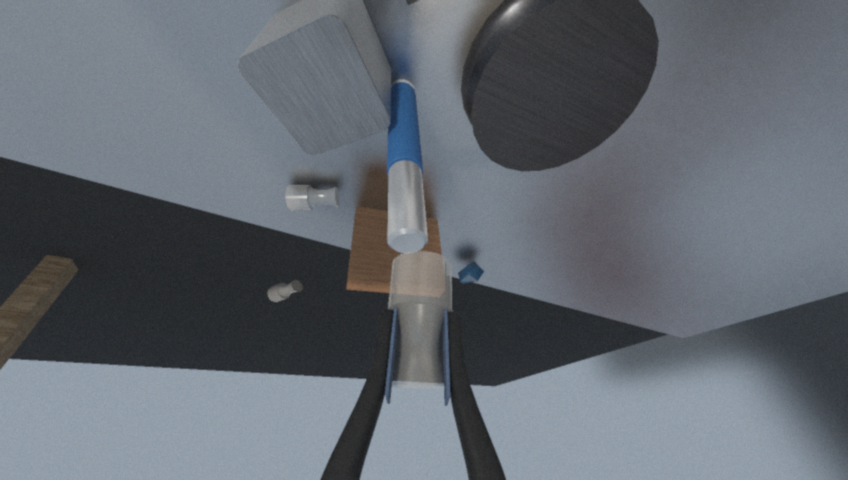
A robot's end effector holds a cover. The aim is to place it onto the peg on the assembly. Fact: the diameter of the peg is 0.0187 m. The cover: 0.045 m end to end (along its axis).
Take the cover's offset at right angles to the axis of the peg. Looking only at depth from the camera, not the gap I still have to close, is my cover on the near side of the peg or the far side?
It's on the near side.

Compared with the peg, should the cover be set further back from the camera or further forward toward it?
Further back

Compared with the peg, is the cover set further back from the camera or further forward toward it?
Further forward

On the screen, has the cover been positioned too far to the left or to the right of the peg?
It has been positioned too far to the right.

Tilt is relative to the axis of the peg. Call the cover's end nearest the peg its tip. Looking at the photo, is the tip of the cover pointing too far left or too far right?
It's pointing too far right.

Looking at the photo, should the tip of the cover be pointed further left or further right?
It should be pointed further left.

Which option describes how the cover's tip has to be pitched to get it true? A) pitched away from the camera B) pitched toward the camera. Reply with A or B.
A
